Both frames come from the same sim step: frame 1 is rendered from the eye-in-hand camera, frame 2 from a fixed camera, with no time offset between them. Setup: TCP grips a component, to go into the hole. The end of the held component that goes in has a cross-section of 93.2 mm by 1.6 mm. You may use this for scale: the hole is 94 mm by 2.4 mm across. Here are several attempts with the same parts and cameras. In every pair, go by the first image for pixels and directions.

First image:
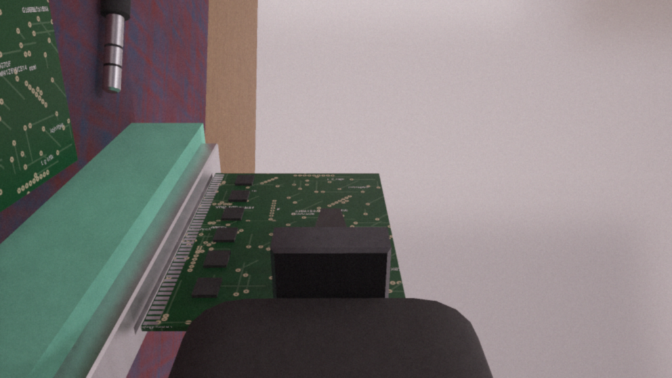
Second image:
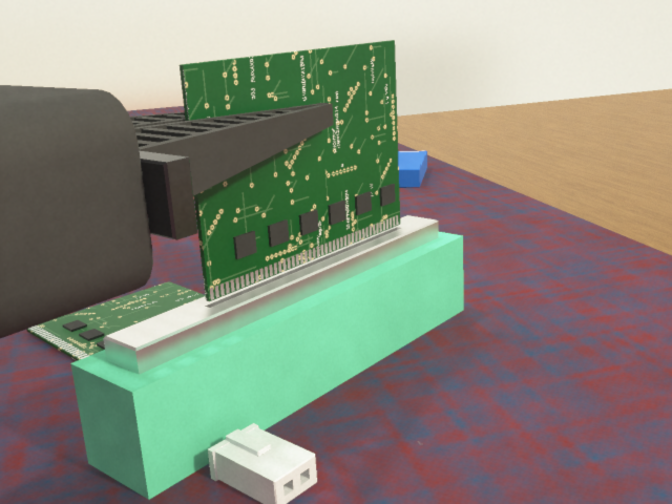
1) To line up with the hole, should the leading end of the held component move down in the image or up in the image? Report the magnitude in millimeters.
0 mm

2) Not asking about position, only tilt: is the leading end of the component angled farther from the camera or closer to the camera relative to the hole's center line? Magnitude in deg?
0.2 deg closer

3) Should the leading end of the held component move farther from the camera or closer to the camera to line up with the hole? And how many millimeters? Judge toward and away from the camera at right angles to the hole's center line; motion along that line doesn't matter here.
0 mm
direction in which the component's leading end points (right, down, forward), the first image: [-1.00, 0.00, -0.01]

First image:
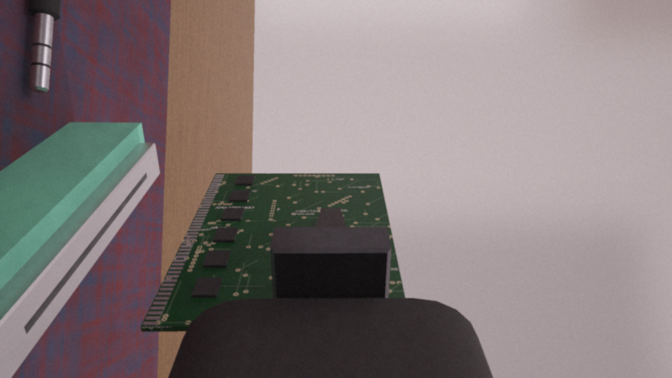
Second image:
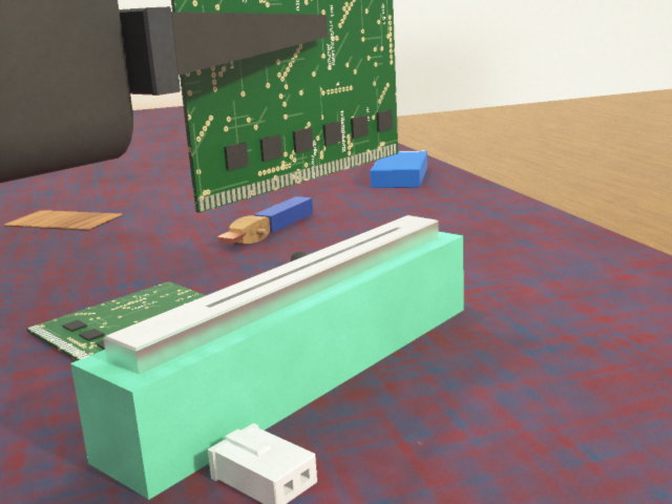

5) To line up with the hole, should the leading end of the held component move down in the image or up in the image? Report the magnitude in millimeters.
0 mm

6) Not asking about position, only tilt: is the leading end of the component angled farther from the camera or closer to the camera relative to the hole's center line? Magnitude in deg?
0.0 deg

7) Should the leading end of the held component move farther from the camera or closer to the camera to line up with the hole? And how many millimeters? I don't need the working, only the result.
0 mm
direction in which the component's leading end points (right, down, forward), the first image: [-1.00, 0.00, -0.01]

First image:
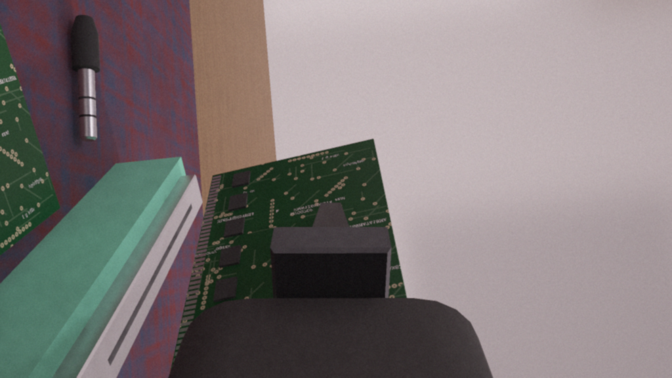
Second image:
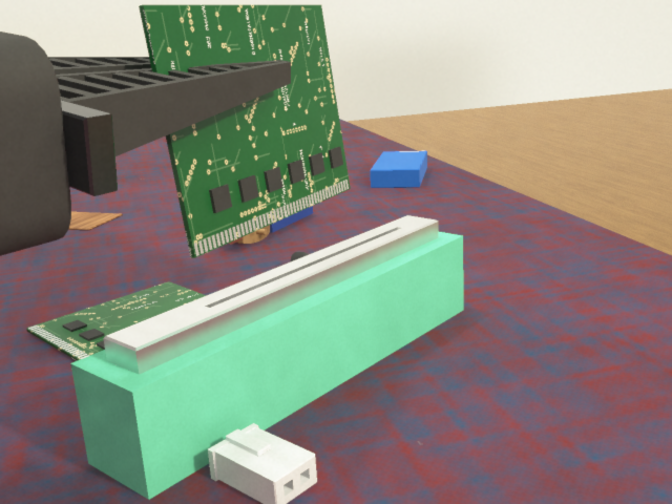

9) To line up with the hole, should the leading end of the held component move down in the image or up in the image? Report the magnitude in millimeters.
1 mm down

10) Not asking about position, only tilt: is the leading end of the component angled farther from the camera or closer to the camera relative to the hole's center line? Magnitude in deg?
4.1 deg farther

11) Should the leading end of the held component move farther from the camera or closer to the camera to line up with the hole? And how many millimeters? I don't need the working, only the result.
10 mm farther
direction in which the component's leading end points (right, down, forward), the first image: [-0.97, 0.21, 0.10]
